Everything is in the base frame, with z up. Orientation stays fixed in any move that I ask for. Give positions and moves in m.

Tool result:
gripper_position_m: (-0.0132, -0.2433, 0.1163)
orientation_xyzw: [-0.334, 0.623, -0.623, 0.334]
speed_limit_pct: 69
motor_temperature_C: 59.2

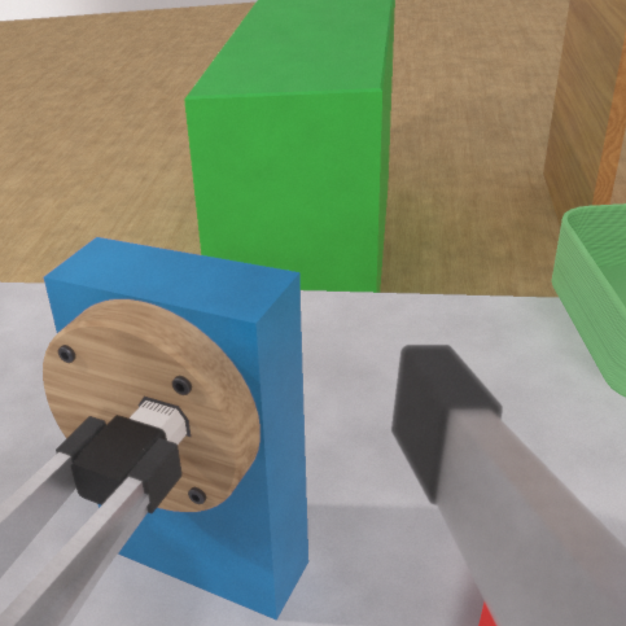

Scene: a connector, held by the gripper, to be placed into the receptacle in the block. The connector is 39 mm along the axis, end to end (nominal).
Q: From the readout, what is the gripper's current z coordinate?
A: 0.1163 m
